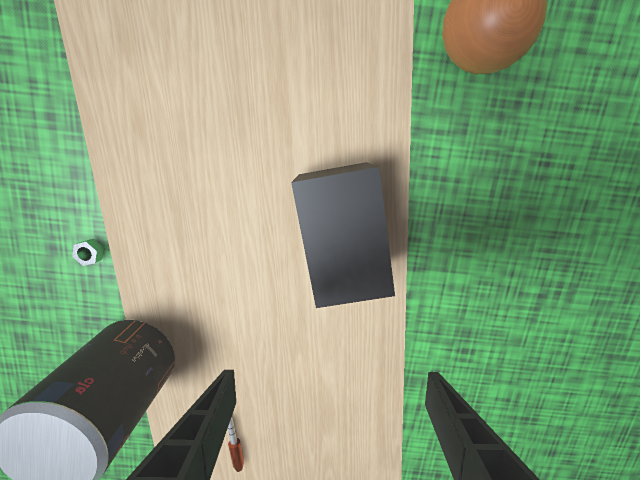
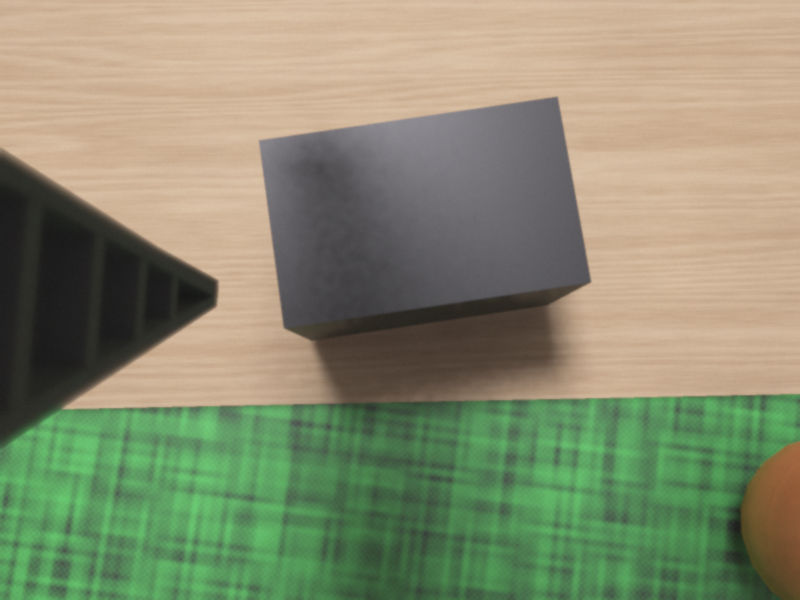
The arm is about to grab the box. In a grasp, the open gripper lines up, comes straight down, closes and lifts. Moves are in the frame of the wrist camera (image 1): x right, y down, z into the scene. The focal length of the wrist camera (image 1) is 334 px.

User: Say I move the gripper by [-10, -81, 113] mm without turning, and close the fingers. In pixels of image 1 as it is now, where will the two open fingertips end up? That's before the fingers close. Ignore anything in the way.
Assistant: [258, 222] and [368, 223]

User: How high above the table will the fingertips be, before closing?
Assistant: 15 mm

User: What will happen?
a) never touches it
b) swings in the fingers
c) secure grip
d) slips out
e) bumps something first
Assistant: e

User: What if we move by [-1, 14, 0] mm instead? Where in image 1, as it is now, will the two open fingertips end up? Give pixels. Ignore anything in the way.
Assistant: [233, 416] and [424, 418]

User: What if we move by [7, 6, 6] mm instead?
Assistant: [253, 392] and [438, 395]

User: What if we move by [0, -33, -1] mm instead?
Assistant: [234, 314] and [426, 316]
